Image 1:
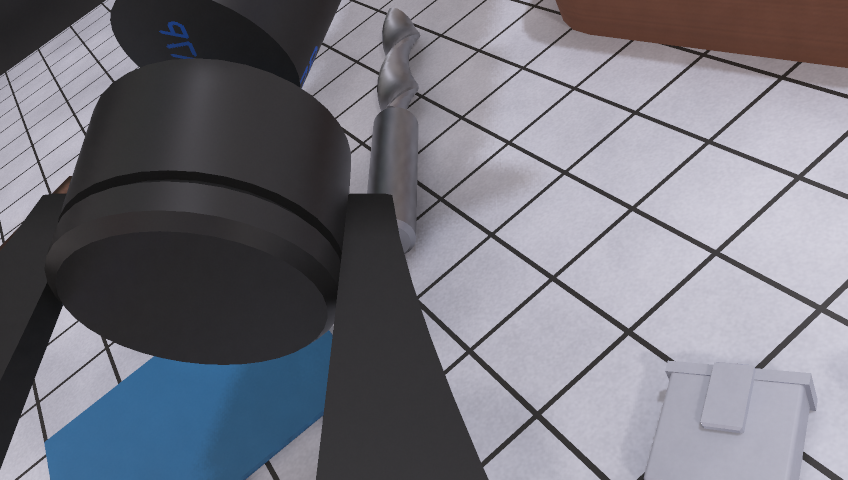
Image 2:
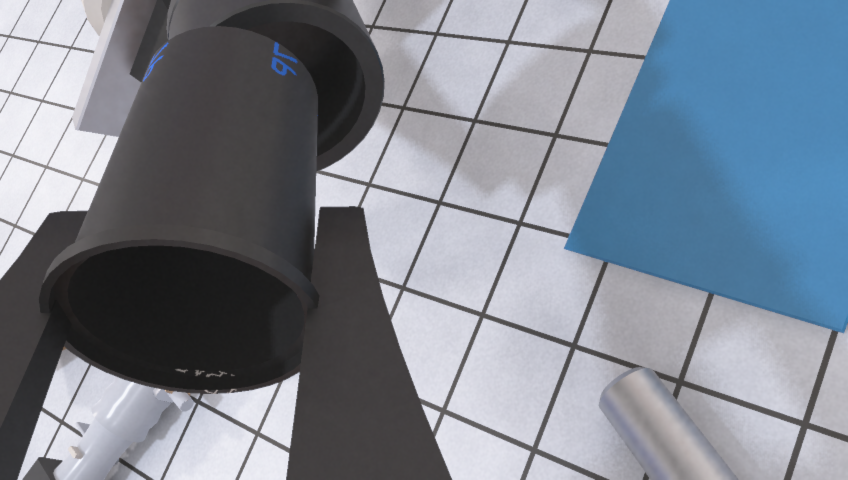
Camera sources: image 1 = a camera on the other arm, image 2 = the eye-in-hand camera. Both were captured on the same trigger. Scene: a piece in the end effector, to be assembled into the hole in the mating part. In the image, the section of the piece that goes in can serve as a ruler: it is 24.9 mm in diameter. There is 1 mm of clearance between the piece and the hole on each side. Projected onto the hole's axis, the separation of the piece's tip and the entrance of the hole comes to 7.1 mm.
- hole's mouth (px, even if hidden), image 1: (225, 151)
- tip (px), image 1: (206, 58)
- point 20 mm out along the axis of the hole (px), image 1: (244, 48)
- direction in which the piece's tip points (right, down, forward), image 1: [-0.24, 0.88, -0.41]
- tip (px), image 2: (233, 96)
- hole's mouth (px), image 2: (284, 98)
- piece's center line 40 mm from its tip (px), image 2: (187, 322)
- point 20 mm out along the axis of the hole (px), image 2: (306, 172)
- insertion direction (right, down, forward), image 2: [-0.28, -0.66, 0.69]
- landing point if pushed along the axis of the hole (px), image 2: (228, 72)
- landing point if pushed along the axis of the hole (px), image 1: (197, 98)
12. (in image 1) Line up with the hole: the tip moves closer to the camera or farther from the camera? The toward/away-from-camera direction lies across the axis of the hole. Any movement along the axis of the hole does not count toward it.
farther
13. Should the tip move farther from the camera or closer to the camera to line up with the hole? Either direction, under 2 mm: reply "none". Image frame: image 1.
farther
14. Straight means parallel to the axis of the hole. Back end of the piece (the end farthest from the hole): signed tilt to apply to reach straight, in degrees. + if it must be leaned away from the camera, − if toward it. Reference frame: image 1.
14°
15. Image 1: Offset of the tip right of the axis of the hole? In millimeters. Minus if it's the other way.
-5
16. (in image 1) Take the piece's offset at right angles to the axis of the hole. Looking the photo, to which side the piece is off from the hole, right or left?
Left
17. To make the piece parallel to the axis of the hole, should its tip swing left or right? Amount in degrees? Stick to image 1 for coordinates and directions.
right, 10°
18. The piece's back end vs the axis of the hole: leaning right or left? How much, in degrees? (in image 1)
right, 10°
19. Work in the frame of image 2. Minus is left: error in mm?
-7 mm
